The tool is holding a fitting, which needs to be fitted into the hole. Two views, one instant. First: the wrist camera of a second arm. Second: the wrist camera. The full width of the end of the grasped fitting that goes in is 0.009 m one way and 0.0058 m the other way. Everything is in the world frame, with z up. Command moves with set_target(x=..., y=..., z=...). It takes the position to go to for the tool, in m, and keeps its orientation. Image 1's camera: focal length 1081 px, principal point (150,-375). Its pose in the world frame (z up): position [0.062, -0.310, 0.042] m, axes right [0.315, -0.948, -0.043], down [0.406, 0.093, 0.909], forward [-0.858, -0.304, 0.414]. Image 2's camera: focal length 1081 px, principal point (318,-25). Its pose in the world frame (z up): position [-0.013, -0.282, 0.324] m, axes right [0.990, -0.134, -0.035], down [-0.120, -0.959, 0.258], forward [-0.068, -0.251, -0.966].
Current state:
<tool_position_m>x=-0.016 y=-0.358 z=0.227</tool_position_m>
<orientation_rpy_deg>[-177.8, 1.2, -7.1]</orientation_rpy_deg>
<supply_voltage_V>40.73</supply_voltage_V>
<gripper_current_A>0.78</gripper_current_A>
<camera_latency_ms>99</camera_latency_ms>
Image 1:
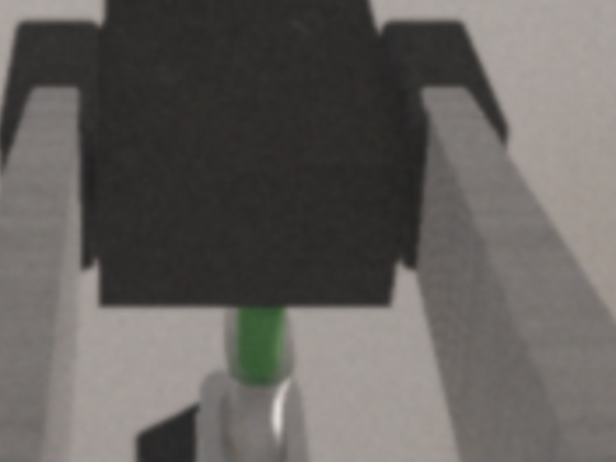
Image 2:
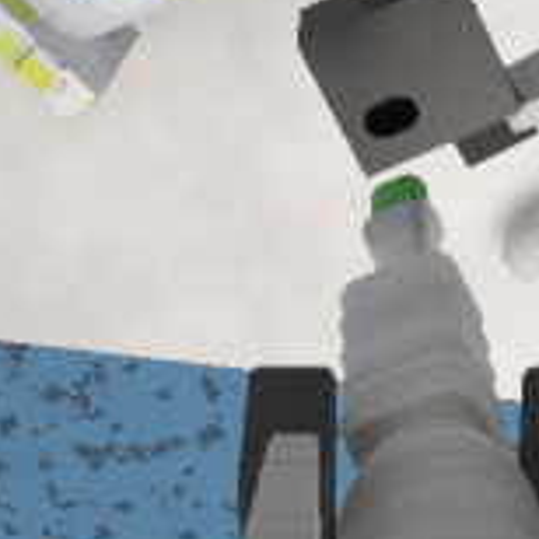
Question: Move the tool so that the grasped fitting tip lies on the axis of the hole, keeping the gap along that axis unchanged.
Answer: set_target(x=-0.016, y=-0.358, z=0.227)

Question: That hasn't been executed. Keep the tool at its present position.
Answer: set_target(x=-0.016, y=-0.358, z=0.227)
